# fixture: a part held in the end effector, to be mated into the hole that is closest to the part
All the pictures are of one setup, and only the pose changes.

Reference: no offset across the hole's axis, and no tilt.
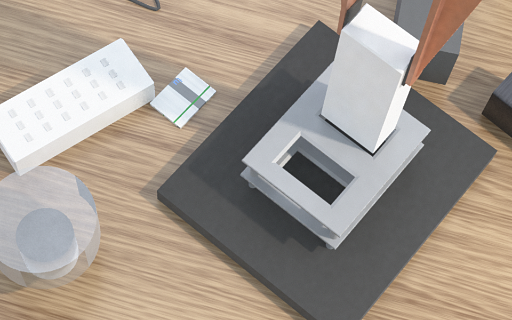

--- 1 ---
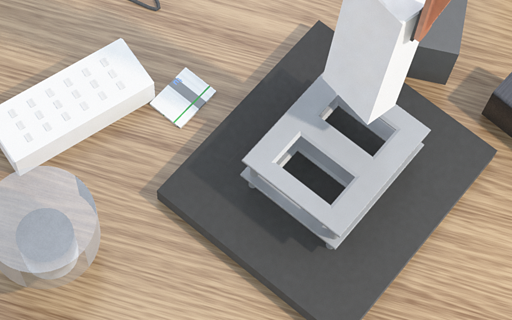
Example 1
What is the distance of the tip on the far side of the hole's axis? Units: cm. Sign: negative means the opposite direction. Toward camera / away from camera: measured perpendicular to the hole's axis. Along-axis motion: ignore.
0.54

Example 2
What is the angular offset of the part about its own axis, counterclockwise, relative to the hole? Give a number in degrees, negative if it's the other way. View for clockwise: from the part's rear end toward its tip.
-11

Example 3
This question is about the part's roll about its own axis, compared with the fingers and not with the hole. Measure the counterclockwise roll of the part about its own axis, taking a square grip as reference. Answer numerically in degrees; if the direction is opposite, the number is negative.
-11

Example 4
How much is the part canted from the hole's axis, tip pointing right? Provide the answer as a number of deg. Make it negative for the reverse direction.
-1
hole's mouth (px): (357, 122)
